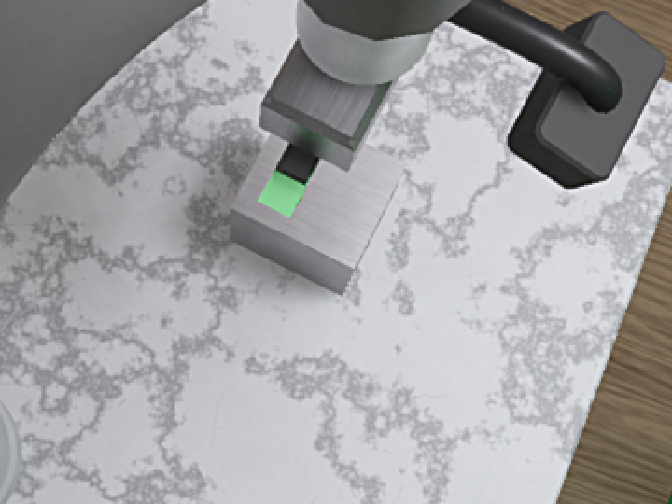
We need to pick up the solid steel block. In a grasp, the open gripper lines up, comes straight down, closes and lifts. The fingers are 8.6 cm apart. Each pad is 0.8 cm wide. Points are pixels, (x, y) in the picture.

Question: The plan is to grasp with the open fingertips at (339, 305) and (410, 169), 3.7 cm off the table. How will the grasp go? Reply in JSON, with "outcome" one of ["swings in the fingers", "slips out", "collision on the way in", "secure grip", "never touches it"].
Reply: {"outcome": "slips out"}
